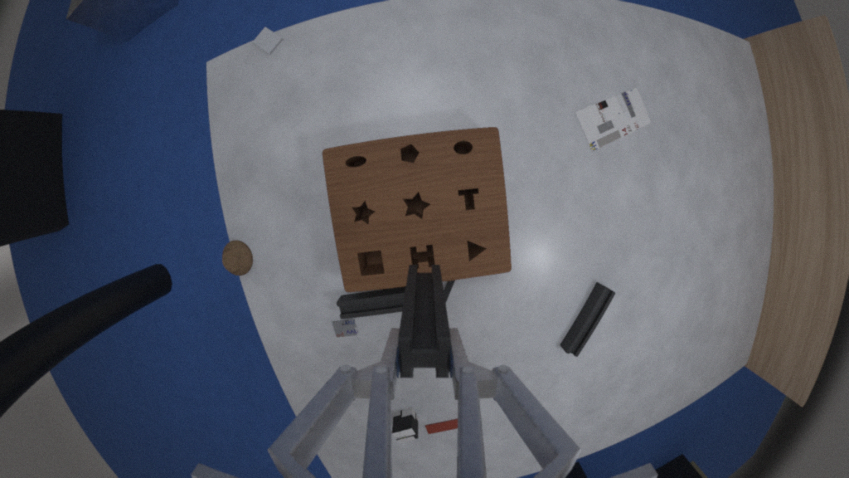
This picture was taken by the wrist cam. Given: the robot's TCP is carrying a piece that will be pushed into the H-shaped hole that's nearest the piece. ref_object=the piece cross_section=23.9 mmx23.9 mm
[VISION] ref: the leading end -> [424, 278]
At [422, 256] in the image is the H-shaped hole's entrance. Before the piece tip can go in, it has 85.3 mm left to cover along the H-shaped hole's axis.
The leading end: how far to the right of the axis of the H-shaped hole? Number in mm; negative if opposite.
0.4
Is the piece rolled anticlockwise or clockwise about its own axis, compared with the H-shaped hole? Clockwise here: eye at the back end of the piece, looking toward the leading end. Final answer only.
Clockwise
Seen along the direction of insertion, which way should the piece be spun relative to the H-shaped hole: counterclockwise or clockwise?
It should be spun counterclockwise.
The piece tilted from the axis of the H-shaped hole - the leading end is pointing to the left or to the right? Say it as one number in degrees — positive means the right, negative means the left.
1.1
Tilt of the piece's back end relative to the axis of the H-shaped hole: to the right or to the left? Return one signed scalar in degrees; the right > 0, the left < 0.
-1.1
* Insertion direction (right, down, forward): [-0.02, -0.19, 0.98]
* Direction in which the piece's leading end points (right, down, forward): [0.00, -0.23, 0.97]
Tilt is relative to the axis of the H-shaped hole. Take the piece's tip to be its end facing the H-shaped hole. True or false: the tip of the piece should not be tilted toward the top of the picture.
True
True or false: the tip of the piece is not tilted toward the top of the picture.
False
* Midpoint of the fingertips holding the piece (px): [424, 336]
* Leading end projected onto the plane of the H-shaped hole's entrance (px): [422, 253]
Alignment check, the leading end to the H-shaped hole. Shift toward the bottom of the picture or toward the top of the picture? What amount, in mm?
Down, 3.7 mm
